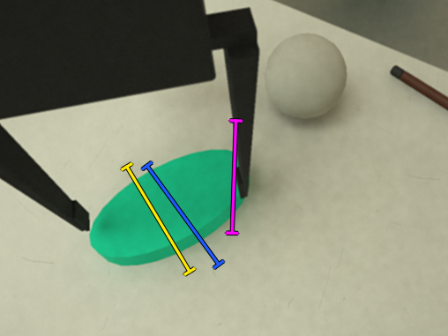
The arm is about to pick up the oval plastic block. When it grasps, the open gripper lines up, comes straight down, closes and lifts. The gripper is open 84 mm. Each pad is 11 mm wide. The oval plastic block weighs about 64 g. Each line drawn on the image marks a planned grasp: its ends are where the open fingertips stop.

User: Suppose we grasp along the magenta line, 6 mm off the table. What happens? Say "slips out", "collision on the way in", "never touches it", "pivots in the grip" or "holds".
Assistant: slips out
